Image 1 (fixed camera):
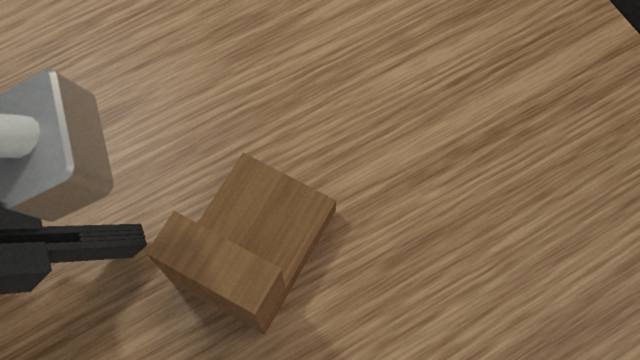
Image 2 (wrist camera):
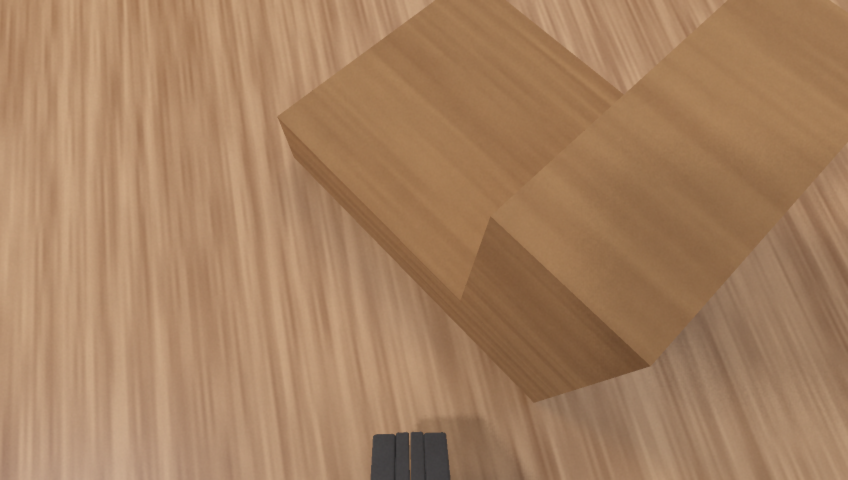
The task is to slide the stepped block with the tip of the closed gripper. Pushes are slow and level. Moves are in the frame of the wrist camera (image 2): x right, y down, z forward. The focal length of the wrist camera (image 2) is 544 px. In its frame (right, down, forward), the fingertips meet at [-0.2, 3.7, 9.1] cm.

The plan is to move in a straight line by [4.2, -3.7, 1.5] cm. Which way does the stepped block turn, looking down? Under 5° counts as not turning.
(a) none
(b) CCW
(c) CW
b

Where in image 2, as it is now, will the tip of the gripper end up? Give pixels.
[627, 242]
